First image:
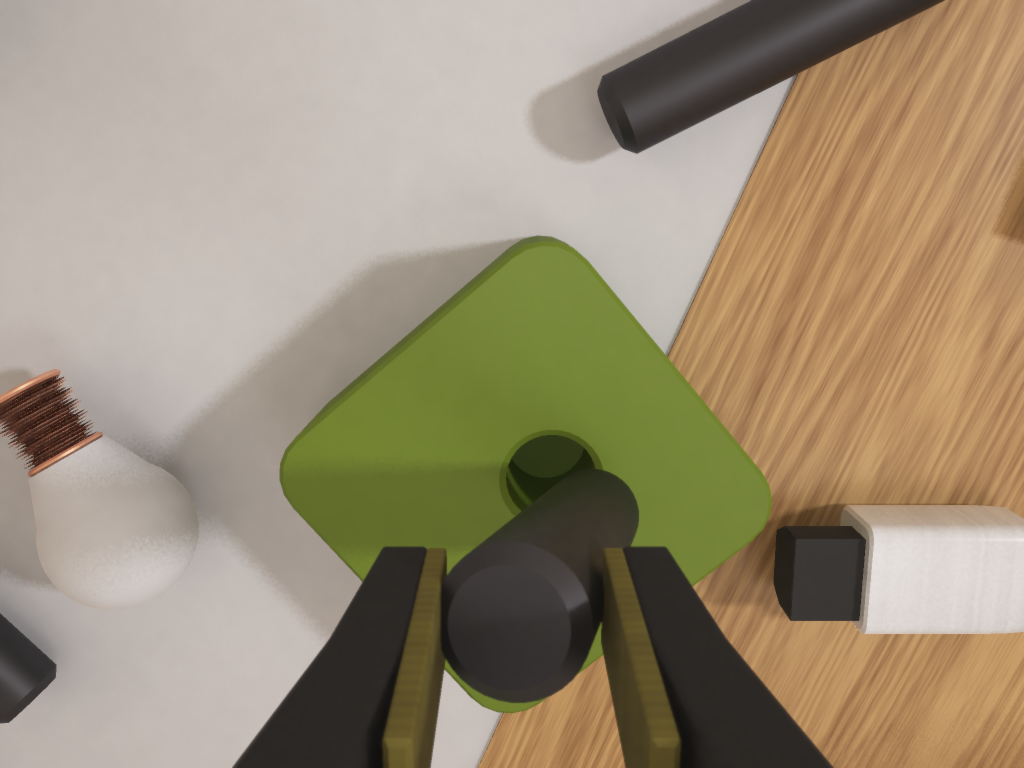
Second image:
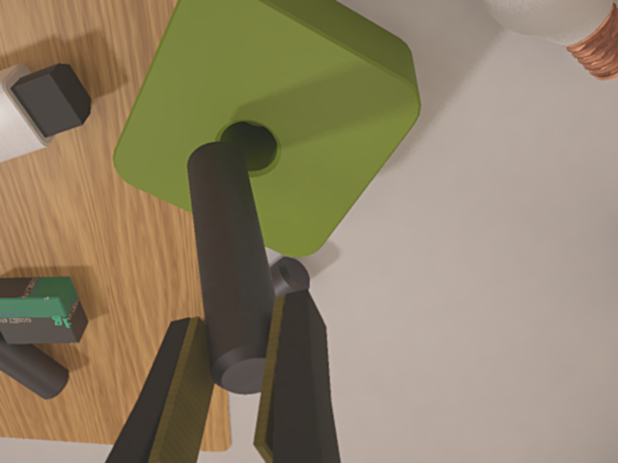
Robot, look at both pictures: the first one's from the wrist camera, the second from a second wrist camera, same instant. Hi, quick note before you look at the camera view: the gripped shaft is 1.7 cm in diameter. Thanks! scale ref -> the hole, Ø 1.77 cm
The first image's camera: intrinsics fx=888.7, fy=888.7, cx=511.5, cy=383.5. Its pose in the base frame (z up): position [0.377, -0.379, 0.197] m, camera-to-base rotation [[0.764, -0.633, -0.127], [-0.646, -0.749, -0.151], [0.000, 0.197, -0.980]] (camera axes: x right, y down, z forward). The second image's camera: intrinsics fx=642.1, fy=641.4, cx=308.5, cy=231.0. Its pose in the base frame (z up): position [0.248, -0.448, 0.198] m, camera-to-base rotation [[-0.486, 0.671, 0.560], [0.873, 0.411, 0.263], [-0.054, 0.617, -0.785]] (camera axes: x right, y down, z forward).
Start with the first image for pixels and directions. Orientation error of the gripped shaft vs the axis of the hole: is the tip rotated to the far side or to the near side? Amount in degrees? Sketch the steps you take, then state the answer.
Tip at (593, 513)
50 mm back along its center line: (549, 573)
If it were straight, that would be at (628, 643)
The difference has a component of 77.8 px to the near side
At about 7.14 px/mm, that's 77.8 / 7.14 = 10.9 mm
Its tail end leans asin(10.9 / 50) = 13° that way, so its tip points to the far side
Answer: far side, 13 deg
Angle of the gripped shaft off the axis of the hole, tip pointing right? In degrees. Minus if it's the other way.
+10
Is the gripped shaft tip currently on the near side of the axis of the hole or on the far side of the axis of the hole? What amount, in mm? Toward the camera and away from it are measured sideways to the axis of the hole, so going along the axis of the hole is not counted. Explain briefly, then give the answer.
The first image: tip at (593, 513), hole at (551, 480)
The second image: tip at (215, 161), hole at (247, 149)
Let g be the gap along the axis, d the offset away from the first image's camera, and s the offset to the right in the first image
s ≈ 6.6 mm
In the first image it looks 7.0 mm out along the axis: 0.31 g + 0.95 d - 0.06 s = 7.0
In the second image it looks 5.8 mm out along the axis: 0.53 g - 0.57 d + 0.63 s = 5.8
Solving: g = 8.5 mm, d = 5.0 mm
Answer: far side, 5.0 mm
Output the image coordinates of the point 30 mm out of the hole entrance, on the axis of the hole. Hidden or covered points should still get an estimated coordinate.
(559, 537)
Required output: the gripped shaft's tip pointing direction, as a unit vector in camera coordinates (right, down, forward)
[0.21, -0.01, 0.98]
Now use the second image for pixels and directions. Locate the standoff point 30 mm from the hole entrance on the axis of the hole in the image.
(233, 207)
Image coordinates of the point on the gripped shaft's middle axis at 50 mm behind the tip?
(237, 288)
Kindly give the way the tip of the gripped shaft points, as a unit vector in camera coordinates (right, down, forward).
[-0.20, -0.68, 0.71]
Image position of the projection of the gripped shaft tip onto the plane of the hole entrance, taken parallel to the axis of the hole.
(220, 146)
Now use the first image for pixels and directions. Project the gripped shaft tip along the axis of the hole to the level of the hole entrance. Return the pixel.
(589, 498)
